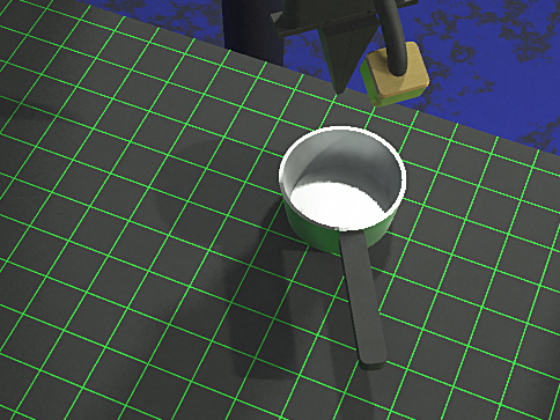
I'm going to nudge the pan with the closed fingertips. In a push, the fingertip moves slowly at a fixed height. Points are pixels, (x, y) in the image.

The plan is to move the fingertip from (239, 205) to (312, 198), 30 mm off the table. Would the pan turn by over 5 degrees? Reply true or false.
false
